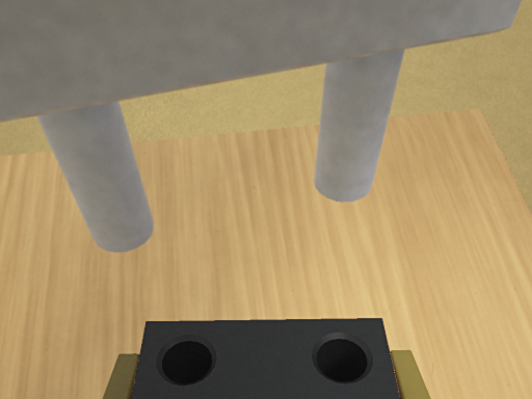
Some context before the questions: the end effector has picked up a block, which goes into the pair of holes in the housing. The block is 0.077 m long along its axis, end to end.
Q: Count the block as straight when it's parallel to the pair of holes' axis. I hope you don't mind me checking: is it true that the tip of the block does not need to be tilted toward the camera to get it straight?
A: No

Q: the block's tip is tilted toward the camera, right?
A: no
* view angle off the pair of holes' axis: 33°
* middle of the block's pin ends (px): (236, 210)
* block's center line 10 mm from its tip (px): (227, 85)
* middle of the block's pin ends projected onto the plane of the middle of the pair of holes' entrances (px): (246, 358)
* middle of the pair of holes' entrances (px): (264, 357)
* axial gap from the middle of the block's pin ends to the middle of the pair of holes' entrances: 20.2 mm

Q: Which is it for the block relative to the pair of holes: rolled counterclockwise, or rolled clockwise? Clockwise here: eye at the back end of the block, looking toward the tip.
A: counterclockwise

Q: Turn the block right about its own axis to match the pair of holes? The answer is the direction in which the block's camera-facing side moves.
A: no
